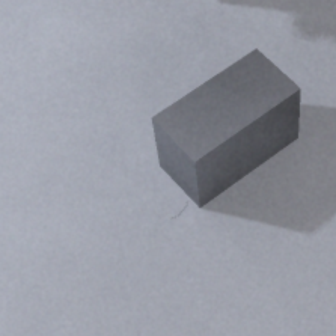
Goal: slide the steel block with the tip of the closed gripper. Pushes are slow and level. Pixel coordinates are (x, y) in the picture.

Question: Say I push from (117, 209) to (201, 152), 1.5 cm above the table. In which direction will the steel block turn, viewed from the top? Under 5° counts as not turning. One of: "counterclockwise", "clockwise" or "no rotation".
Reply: no rotation
